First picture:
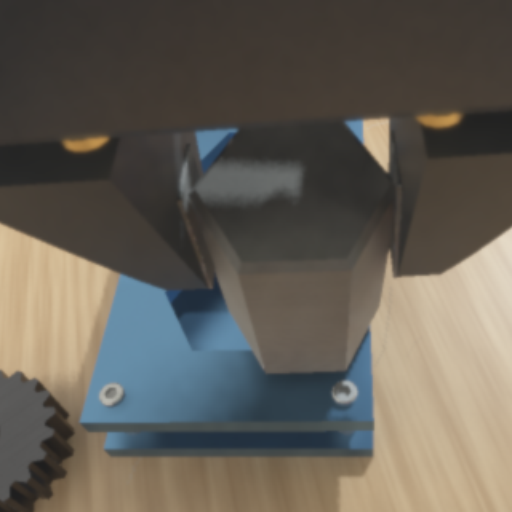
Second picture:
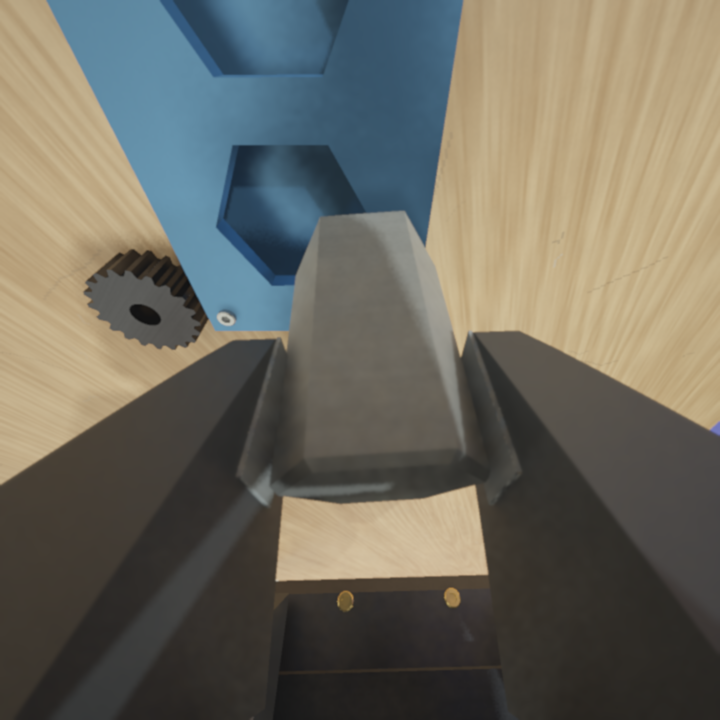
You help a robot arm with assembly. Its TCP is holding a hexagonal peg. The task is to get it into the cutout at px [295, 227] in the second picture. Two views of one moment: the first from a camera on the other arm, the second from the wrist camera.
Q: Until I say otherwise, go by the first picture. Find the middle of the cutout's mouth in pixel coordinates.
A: x=239, y=291
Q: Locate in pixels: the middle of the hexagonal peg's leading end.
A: x=304, y=311
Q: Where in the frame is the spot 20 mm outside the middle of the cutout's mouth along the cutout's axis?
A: x=223, y=234
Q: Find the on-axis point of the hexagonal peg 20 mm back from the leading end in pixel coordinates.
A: x=300, y=267
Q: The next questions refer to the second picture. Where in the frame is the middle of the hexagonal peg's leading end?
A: x=365, y=267
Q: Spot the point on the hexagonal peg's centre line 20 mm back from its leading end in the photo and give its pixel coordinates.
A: x=370, y=338
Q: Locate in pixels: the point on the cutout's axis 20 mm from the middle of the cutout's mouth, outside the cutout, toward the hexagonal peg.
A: x=275, y=279
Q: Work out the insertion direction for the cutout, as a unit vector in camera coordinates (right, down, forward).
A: [0.00, -0.73, 0.69]
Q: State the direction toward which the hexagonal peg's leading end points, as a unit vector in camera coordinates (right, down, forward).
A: [-0.05, -0.82, 0.57]
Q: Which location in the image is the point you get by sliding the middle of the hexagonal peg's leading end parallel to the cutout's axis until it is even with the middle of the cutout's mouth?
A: x=365, y=259
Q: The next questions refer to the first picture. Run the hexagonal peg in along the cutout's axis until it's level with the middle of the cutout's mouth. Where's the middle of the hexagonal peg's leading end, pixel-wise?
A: x=305, y=319
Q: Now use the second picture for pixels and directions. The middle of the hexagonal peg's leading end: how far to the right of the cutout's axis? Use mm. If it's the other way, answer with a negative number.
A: 17
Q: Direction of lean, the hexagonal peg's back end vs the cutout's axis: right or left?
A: right
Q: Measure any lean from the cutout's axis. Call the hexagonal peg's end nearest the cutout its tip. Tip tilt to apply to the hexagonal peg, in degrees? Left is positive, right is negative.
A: -5°
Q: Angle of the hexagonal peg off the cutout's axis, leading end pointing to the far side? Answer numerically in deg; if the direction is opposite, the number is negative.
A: -8
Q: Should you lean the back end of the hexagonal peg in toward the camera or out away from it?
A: toward
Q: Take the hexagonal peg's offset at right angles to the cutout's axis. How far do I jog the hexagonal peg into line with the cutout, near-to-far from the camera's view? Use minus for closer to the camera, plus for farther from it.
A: -4 mm
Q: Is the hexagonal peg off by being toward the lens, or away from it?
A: Away from the lens, 4 mm.
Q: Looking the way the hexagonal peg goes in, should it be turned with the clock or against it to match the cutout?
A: With it
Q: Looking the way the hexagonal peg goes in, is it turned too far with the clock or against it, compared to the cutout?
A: Against it
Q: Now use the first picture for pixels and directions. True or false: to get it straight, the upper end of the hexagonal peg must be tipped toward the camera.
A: False
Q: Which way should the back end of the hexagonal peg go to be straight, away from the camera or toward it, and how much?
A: Away from the camera, 9 degrees.
